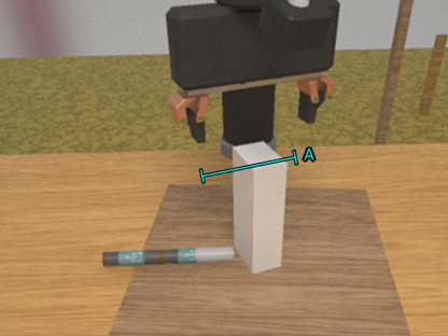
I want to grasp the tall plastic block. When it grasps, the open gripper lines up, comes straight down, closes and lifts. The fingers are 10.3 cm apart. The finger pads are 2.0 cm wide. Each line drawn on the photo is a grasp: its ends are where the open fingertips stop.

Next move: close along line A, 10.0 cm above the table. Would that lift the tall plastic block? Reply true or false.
true
